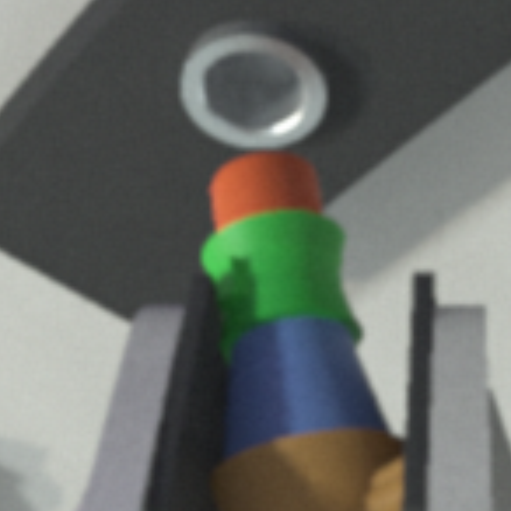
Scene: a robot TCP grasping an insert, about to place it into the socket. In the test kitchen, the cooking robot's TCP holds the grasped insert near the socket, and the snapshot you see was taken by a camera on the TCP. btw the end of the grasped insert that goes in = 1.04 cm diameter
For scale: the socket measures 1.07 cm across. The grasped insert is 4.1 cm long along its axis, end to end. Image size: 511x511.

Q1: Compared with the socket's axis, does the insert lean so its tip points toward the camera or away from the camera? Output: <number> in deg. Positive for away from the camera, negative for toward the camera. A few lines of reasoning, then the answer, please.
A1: If it were straight, the insert would be seen about 44° from end-on
It's seen about 57° from end-on
Its back end leans 57 - 44 = 13° away from the camera, so its tip points toward the camera
So: -13
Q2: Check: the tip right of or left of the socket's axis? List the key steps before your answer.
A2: Tip at [263, 180], socket at [252, 93]
Gap along the axis ≈ 11.0 mm
Pushed straight in, it lands at [276, 109]
Its miss has a component of 26.2 px right
Scale that way ≈ 9.54 px/mm
Offset = 26.2 / 9.54 = 2.7 mm
So: right
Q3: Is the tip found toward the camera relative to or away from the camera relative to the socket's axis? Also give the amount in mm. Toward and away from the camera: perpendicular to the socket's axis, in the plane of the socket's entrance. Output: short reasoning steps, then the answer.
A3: Tip at [263, 180], socket at [252, 93]
Gap along the axis ≈ 11.0 mm
Pushed straight in, it lands at [276, 109]
Its miss has a component of 11.2 px away from the camera
Scale that way ≈ 7.31 px/mm
Offset = 11.2 / 7.31 = 1.5 mm
So: away, 1.5 mm
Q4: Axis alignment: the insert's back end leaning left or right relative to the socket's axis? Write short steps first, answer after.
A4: Tip at [263, 180]
30 mm back along its center line: [310, 464]
If it were straight, that would be at [224, 427]
The difference has a component of 94.9 px right
At about 11.6 px/mm, that's 94.9 / 11.6 = 8.2 mm
Its back end leans asin(8.2 / 30) = 16° that way, so its tip points left
So: right
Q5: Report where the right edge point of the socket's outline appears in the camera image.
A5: [303, 102]
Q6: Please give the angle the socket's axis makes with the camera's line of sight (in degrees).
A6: 40°
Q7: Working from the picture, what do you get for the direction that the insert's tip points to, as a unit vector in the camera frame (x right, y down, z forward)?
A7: [-0.21, -0.91, 0.35]
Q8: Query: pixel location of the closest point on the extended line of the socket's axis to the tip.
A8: [238, 164]
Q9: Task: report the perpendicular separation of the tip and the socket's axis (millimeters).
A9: 3.1 mm
